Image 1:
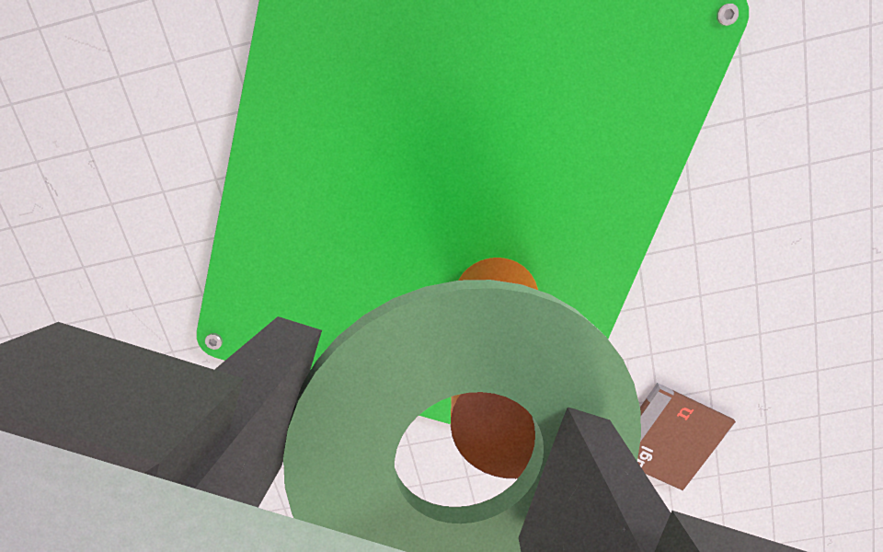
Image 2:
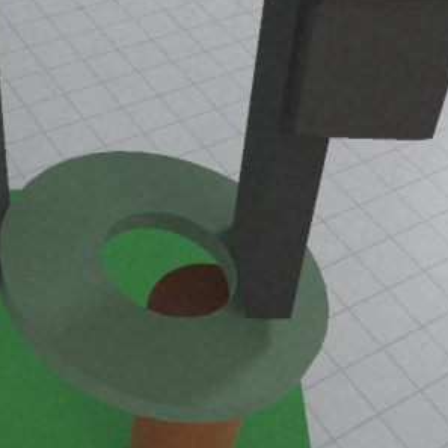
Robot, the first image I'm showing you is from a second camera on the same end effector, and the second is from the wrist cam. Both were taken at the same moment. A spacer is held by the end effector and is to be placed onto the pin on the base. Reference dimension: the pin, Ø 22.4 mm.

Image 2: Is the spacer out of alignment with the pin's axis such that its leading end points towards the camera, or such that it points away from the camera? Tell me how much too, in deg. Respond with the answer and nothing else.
towards, 6°
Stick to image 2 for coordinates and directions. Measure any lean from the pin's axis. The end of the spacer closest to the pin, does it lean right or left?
It leans left.
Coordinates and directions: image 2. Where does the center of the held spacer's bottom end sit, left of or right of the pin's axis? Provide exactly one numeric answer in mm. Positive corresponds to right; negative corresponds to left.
-8.9
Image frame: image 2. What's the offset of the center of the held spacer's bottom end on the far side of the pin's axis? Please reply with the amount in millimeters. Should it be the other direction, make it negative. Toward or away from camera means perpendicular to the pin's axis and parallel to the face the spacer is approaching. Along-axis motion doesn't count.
-1.9
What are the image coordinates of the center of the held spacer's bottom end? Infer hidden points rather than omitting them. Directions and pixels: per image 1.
[465, 445]
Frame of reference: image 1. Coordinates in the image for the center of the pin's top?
[514, 425]
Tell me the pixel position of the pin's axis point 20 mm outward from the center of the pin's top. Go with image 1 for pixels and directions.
[526, 503]
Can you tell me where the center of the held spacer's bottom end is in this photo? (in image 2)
[163, 278]
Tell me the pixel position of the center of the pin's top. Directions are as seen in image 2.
[209, 312]
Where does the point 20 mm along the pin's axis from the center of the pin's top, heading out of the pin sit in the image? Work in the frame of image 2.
[226, 238]
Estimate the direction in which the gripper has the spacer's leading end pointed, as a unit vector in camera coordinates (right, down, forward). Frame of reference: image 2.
[-0.26, 0.70, 0.67]
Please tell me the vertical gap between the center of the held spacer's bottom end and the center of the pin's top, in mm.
9.7 mm
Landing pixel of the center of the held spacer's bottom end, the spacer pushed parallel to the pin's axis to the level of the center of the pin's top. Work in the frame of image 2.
[158, 312]
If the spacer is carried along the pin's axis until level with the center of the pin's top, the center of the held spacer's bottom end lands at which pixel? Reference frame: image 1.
[464, 412]
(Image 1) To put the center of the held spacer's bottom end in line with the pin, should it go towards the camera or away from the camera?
away
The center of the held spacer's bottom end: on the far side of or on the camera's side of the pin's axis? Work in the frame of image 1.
camera's side
